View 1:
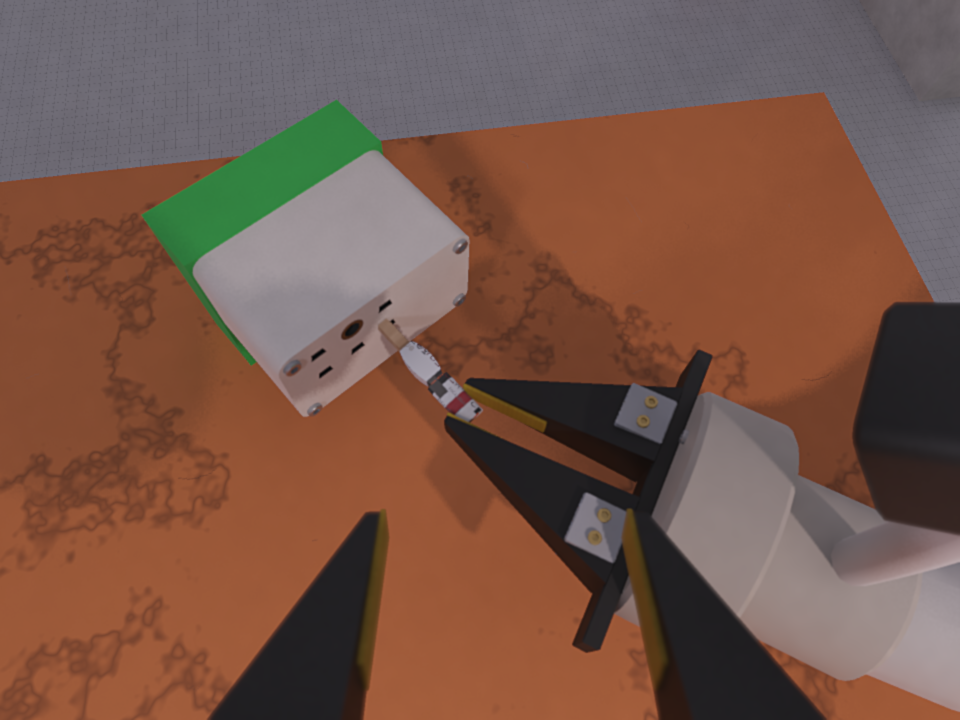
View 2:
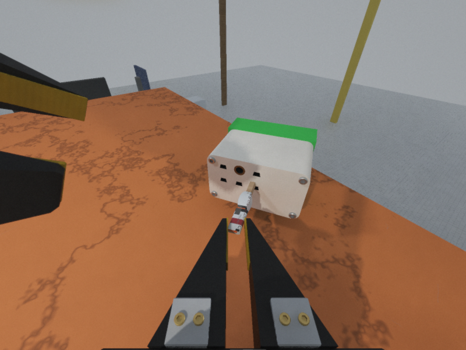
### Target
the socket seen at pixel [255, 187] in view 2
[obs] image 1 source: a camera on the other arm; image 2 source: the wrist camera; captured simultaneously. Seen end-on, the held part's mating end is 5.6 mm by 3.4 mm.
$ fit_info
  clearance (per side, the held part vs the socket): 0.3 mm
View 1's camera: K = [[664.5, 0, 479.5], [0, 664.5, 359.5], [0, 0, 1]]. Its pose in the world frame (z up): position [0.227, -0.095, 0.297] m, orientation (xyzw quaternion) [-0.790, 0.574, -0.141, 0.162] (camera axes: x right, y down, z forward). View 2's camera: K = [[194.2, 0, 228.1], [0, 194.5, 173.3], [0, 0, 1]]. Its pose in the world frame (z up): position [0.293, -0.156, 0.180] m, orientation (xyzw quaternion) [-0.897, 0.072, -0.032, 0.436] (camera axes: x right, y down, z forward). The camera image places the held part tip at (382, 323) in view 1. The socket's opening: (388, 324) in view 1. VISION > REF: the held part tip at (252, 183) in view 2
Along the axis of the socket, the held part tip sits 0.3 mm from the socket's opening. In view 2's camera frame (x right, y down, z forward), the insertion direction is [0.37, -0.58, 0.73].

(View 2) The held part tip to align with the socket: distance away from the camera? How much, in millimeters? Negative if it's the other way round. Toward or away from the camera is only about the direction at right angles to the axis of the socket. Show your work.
View 2: tip at (252, 183), socket at (255, 187)
View 1: tip at (382, 323), socket at (388, 324)
Let g be the gap along the axis, d the offset away from view 2's camera, and s the offset to the right in view 2
s ≈ -3.7 mm
In view 2 it looks -3.0 mm out along the axis: 0.68 g + 0.73 d + 0.01 s = -3.0
In view 1 it looks -2.0 mm out along the axis: 0.91 g + 0.36 d + 0.19 s = -2.0
Solving: g = 0.3 mm, d = -4.3 mm
Answer: 4.3
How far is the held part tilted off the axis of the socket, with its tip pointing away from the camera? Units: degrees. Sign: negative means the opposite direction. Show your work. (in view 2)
If it were straight, the held part would be seen about 42° from end-on
It's seen about 45° from end-on
Its back end leans 45 - 42 = 3° away from the camera, so its tip points towards the camera
Answer: -3
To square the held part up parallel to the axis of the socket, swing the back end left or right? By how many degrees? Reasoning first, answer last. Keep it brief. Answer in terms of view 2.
Tip at (252, 183)
50 mm back along its center line: (234, 229)
If it were straight, that would be at (233, 227)
The difference has a component of 2.1 px right
At about 1.44 px/mm, that's 2.1 / 1.44 = 1.5 mm
Its back end leans asin(1.5 / 50) = 2° that way, so its tip points left
Answer: Left, 2 degrees
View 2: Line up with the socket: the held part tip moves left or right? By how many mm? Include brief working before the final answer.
Tip at (252, 183), socket at (255, 187)
Gap along the axis ≈ 0.3 mm
Pushed straight in, it lands at (252, 182)
Its miss has a component of 4.2 px left
Scale that way ≈ 1.13 px/mm
Offset = 4.2 / 1.13 = 3.7 mm
Answer: Right, 3.7 mm
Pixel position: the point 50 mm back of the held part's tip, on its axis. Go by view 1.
(469, 414)
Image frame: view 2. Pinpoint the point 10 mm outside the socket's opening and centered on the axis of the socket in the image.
(252, 195)
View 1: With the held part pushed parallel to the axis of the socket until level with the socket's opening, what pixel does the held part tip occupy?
(382, 322)
